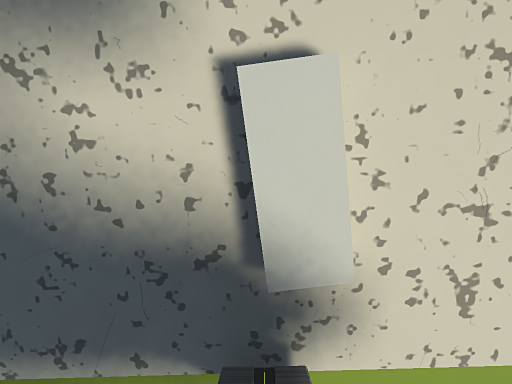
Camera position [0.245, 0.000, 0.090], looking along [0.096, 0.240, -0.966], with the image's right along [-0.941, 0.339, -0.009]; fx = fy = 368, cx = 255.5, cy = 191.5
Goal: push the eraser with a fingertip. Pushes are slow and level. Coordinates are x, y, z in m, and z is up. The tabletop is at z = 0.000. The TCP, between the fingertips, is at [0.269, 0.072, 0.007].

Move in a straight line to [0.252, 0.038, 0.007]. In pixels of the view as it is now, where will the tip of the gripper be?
[285, 255]

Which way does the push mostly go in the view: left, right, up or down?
up

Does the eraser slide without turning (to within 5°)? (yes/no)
yes
